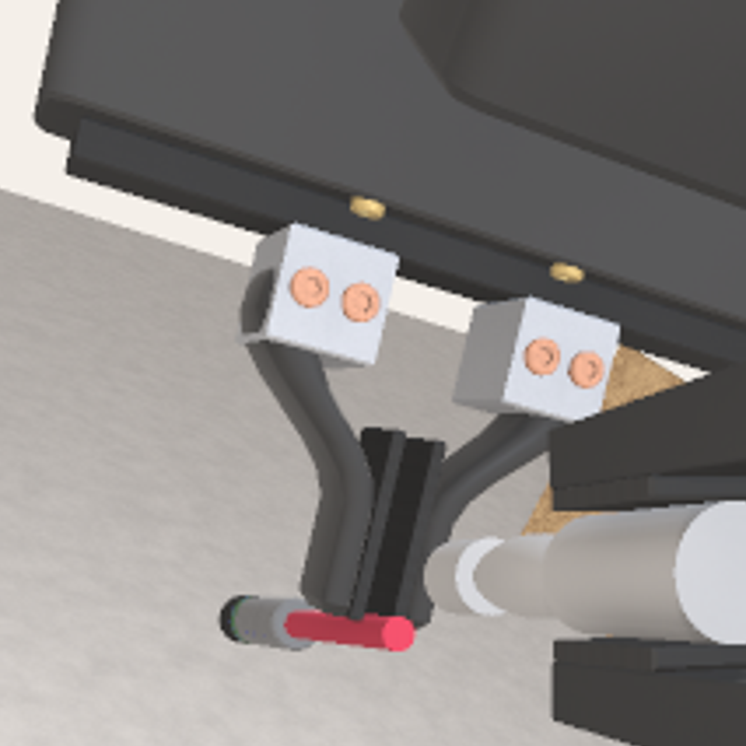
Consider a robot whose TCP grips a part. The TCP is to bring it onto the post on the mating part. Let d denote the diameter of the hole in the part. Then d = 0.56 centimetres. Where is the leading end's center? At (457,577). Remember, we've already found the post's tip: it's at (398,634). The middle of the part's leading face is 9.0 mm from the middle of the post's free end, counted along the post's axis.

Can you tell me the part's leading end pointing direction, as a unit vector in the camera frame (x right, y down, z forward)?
[-0.36, -0.02, 0.93]
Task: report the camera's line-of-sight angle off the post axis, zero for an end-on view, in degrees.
21 deg
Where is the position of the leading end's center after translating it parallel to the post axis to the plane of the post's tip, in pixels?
(433,577)
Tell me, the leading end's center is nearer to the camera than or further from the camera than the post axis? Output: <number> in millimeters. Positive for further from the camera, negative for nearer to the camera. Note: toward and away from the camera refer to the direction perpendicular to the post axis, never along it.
5
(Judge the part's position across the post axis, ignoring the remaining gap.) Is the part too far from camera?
Yes
